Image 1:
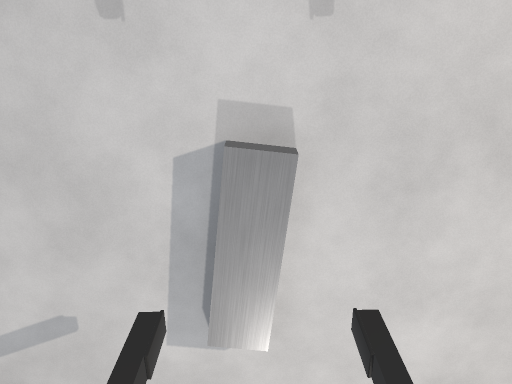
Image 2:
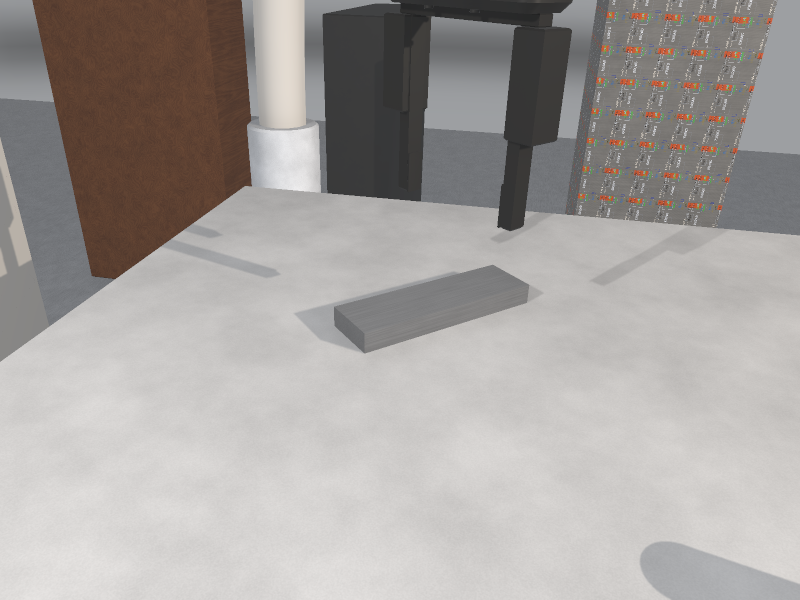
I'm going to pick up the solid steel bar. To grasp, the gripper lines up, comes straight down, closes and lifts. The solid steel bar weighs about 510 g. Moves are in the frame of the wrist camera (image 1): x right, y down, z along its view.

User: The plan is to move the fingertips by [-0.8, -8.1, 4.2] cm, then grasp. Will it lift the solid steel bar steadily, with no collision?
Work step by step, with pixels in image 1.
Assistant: Open fingertips: [169, 135] and [315, 134]
Their height above the table: 0.4 cm
Way in: clear.
The fingers overlap it by 0.9 cm from their tips.
They only catch its edge, so the first finger pushes it aside.
Answer: No.

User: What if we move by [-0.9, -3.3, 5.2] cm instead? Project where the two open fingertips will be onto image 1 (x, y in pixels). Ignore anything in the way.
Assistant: [171, 227] and [311, 226]

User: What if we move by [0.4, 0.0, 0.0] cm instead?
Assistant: [176, 320] and [362, 318]

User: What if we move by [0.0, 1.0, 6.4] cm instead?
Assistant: [192, 299] and [323, 297]

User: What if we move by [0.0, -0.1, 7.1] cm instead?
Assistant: [193, 278] and [321, 277]
